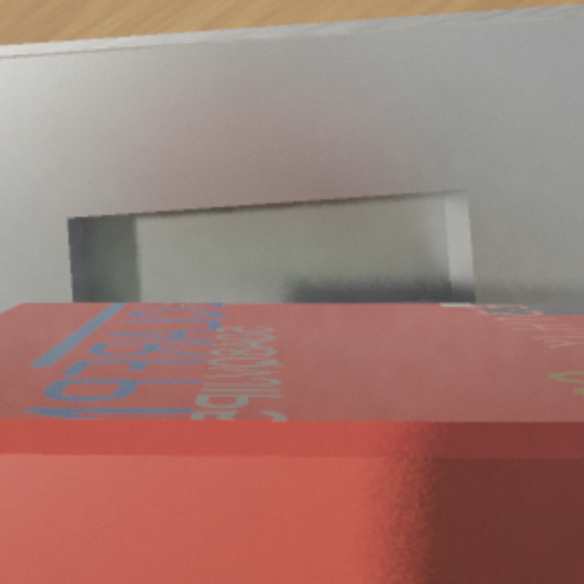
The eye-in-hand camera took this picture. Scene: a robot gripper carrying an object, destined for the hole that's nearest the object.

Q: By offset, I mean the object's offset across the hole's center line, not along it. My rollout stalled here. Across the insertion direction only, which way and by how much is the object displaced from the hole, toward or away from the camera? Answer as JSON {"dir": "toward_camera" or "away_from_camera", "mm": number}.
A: {"dir": "away_from_camera", "mm": 1.3}

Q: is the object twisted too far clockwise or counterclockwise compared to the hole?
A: clockwise

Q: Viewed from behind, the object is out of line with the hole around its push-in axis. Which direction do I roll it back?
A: Counterclockwise

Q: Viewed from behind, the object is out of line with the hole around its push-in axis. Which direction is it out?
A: Clockwise

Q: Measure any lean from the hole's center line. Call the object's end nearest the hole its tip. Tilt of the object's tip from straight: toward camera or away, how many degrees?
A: Away, 11.3°
